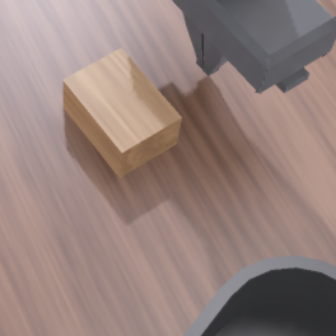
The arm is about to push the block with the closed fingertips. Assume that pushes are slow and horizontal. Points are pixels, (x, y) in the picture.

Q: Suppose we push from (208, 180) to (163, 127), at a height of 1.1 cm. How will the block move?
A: It slides, and turns counterclockwise by about 10° (seen from above).
